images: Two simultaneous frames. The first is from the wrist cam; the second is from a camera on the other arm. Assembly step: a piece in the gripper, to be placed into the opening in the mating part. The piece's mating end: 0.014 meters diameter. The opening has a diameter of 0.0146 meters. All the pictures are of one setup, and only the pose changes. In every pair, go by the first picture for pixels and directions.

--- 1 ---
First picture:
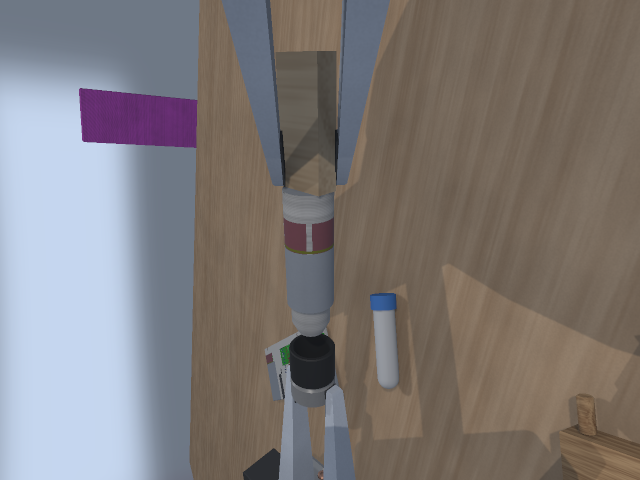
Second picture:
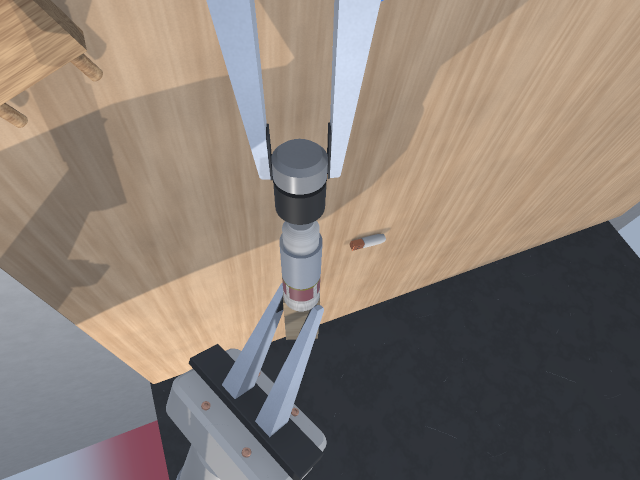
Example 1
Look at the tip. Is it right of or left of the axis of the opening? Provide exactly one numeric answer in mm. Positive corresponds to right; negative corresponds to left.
0

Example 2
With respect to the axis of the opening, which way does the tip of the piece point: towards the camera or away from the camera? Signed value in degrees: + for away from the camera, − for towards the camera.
0

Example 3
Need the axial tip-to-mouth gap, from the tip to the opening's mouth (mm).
7 mm

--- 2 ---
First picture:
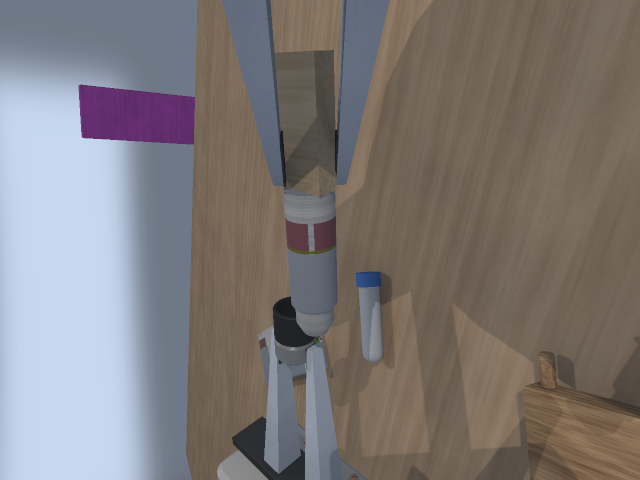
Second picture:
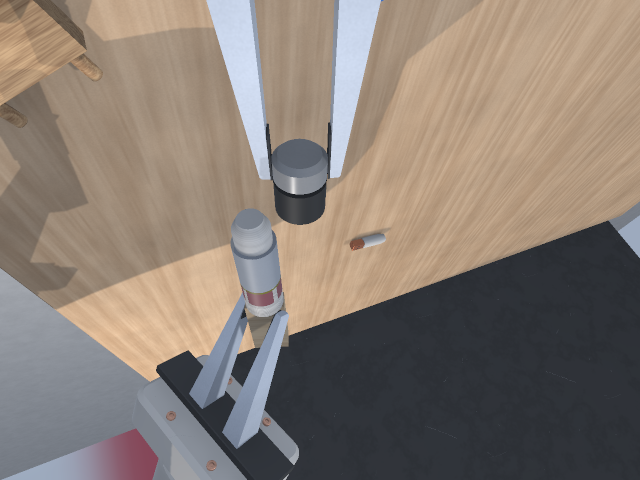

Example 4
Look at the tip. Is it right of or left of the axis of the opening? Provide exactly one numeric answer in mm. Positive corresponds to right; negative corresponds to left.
+8

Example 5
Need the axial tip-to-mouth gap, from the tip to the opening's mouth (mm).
0 mm

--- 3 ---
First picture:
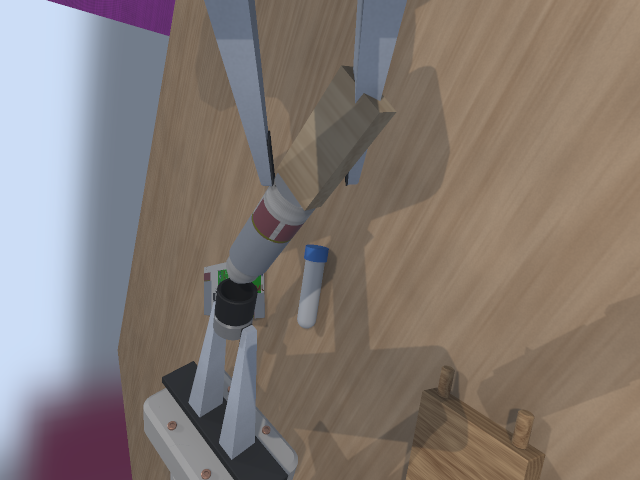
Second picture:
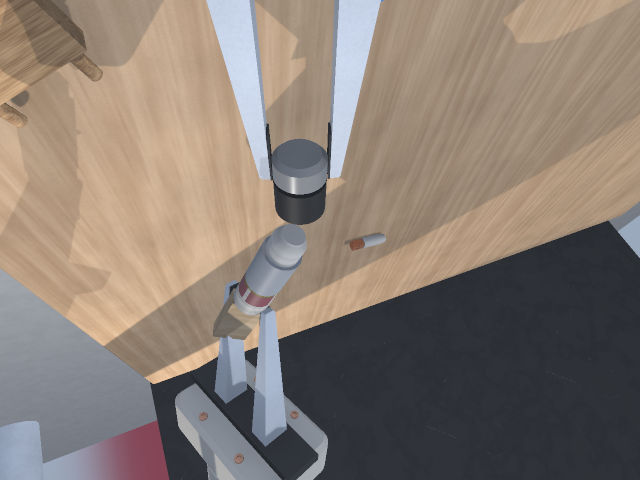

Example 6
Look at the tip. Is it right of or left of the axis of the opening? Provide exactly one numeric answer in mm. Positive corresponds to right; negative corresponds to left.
-1

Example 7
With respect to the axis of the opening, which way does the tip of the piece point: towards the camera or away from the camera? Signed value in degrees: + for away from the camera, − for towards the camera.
+16

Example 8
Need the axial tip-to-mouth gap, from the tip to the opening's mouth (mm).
12 mm

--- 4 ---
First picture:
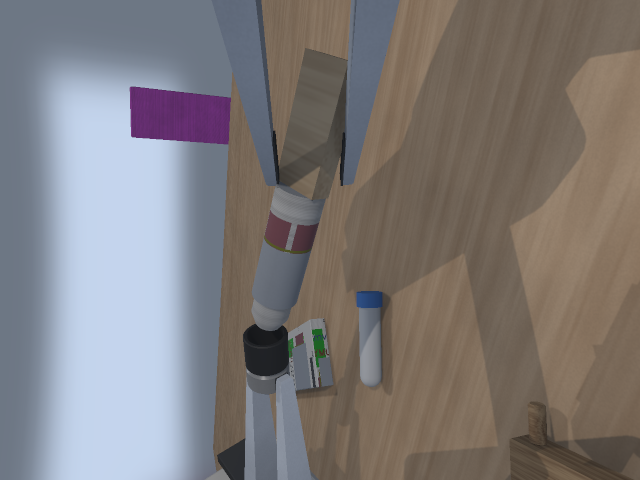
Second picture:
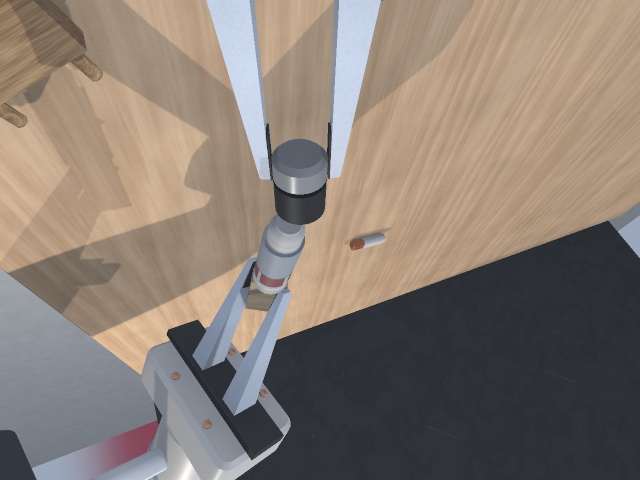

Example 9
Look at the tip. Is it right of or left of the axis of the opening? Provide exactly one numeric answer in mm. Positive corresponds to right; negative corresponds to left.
+1

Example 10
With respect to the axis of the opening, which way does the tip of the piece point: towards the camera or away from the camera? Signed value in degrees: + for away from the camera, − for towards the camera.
+4

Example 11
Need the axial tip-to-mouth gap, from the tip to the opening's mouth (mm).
8 mm
